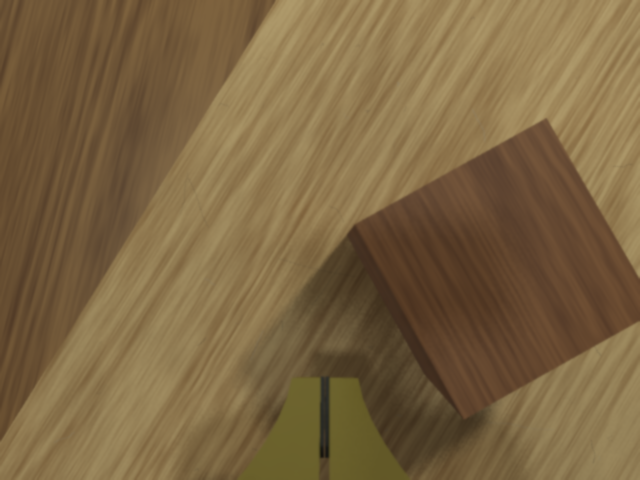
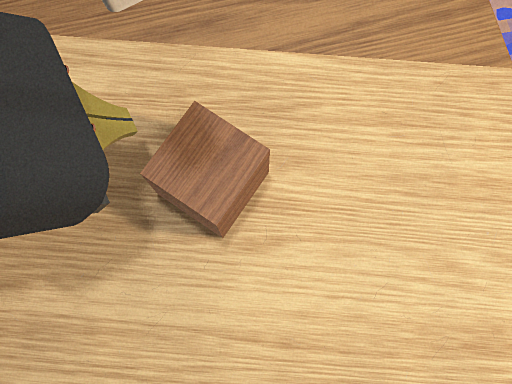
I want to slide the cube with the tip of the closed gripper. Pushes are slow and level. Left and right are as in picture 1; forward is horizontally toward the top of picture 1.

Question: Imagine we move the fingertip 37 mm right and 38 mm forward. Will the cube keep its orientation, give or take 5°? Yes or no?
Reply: No
